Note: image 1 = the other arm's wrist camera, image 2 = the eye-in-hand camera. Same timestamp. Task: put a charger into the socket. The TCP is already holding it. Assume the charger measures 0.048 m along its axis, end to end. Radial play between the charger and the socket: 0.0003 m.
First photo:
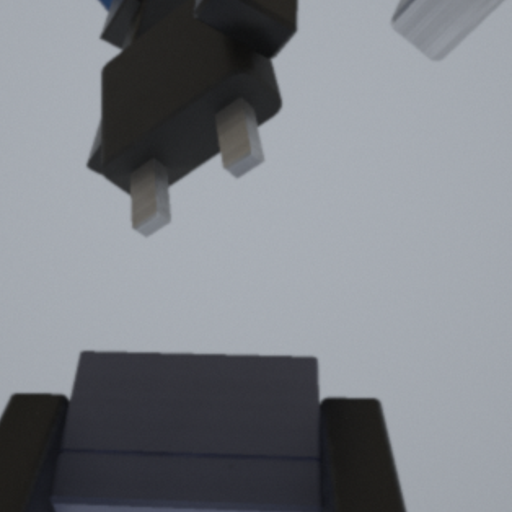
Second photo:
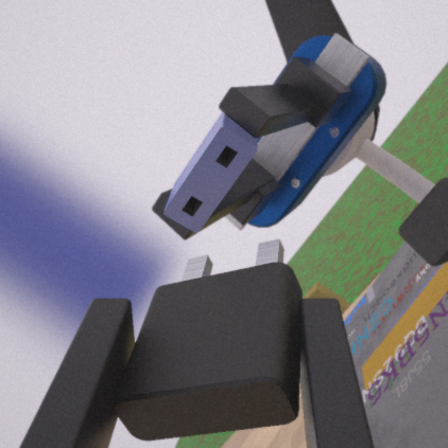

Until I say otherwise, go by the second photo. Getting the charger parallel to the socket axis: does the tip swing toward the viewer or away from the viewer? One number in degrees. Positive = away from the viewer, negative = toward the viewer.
+9

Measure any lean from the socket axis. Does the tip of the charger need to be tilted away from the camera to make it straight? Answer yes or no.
yes

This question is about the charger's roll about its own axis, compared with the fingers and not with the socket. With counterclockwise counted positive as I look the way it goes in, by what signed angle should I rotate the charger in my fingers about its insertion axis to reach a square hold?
-20°

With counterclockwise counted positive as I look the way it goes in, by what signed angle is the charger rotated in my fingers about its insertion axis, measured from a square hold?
20°

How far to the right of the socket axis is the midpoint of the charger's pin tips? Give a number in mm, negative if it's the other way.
+12

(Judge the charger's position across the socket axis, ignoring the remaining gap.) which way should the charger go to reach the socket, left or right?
left

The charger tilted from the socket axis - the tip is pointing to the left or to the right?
Right

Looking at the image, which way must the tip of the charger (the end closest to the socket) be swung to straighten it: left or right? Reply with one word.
left

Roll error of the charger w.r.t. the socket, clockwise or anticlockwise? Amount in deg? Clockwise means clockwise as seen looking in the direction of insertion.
Clockwise, 37°

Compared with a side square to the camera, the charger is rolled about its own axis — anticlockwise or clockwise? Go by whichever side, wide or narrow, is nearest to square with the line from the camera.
Anticlockwise

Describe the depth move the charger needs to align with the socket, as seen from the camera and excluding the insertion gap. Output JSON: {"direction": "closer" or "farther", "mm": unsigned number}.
{"direction": "closer", "mm": 7}
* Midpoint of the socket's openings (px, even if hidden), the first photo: [200, 376]
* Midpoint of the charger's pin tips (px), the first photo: [196, 197]
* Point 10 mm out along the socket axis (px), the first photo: [204, 325]
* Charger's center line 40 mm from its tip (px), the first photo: [180, 64]
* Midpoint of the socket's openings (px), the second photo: [209, 182]
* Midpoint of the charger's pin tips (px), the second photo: [235, 252]
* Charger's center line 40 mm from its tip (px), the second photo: [209, 376]
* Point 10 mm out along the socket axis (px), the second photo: [205, 195]
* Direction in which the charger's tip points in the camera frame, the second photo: [0.11, -0.46, 0.88]
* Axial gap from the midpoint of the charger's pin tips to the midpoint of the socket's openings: 28 mm
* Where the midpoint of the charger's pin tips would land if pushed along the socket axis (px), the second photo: [239, 206]
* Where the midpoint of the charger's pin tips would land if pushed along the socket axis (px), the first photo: [182, 330]
